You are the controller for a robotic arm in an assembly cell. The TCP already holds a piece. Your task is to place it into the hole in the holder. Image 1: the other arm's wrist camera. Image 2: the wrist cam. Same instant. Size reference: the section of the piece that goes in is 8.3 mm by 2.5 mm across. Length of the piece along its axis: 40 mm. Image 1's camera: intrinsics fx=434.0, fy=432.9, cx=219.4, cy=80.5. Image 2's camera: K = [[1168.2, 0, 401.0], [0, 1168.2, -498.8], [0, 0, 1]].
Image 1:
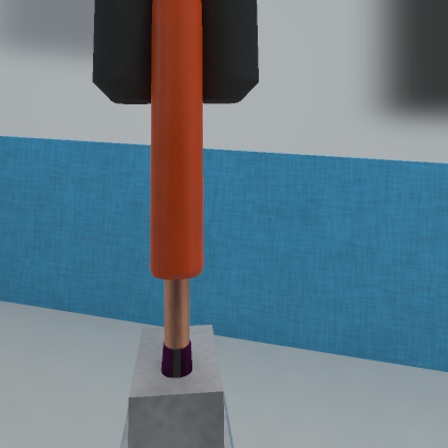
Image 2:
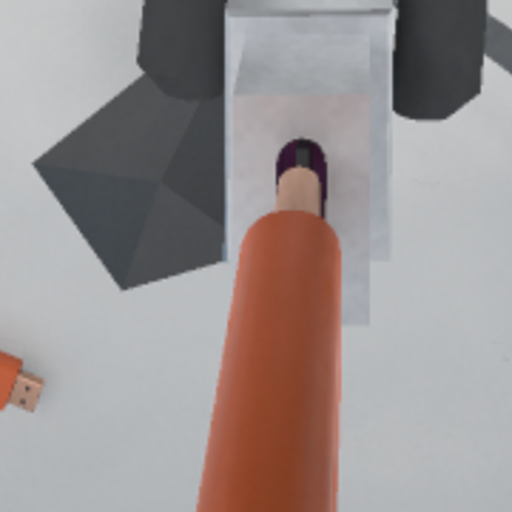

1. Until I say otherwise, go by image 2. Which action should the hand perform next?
It's lined up and straight, so guide it straight in.
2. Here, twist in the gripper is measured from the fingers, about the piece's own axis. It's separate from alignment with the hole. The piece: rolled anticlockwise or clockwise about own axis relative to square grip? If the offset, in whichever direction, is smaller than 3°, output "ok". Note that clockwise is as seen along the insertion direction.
ok
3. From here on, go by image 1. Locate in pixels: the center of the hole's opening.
[177, 355]
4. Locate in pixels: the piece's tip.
[177, 332]
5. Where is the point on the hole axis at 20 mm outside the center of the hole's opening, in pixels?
[177, 161]
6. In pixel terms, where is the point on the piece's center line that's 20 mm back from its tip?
[177, 140]
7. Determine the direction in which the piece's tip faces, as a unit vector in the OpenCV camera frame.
[0.01, 0.99, -0.13]
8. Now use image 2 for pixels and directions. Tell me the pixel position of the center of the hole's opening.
[301, 210]
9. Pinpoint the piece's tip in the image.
[298, 234]
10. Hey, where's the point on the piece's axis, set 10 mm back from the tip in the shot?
[286, 360]
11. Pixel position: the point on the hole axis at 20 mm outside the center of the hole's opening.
[274, 492]
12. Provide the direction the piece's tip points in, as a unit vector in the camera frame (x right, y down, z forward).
[-0.03, -0.01, 1.00]
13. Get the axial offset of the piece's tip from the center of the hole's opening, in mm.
2.3
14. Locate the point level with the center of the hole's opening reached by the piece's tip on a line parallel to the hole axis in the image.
[301, 210]
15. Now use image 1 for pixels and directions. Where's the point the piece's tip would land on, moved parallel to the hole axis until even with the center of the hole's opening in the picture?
[177, 355]
